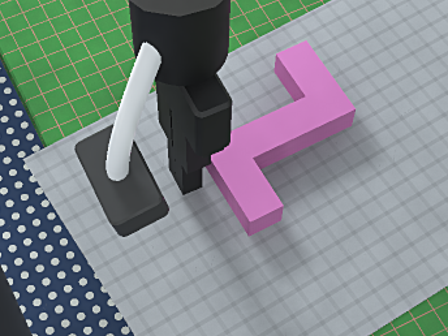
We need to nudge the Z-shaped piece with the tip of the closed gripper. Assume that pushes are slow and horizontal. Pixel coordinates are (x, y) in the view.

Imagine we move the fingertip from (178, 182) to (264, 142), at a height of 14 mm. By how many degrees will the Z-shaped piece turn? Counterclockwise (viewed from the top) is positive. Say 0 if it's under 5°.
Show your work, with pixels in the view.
In the view, it goes mostly right.
The center of mass is at (278, 135).
The push's line passes through the center of mass.
Pushing right, through the center of mass, slides it with almost no turn.
Answer: 0
